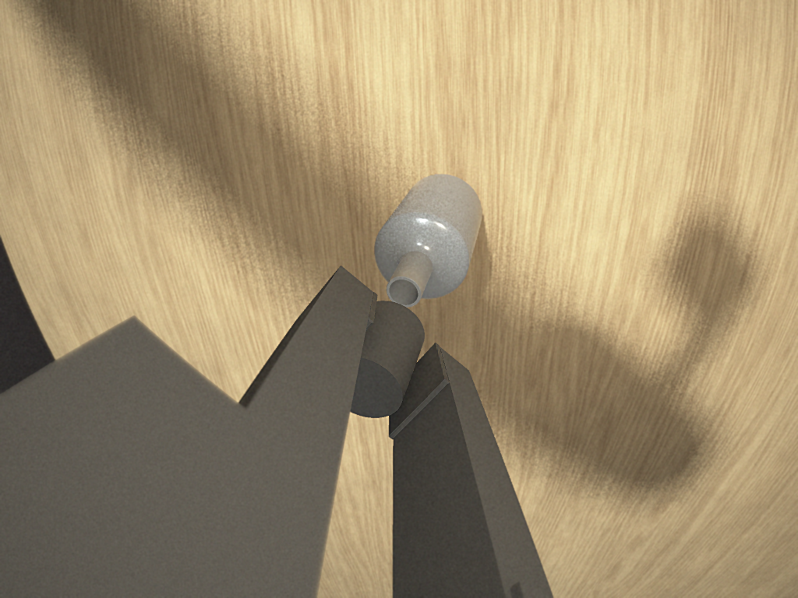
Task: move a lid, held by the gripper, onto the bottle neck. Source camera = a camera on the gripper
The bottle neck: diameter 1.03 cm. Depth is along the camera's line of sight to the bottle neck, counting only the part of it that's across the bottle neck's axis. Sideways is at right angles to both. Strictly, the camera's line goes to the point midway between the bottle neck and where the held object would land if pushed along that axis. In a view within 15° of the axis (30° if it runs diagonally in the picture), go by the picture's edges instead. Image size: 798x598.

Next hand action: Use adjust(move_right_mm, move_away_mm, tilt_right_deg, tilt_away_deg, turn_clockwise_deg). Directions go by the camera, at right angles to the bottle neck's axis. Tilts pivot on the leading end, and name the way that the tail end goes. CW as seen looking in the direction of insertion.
adjust(-1.1, 4.5, 0, 0, 0)
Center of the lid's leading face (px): (390,330)
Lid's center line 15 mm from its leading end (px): (370,371)
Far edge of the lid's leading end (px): (378,353)
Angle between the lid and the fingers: 24°
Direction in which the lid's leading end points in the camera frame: [0.26, -0.52, 0.81]
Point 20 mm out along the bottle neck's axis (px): (383,333)
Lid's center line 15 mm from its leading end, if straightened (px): (370,371)
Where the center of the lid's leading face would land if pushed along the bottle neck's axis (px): (412,282)
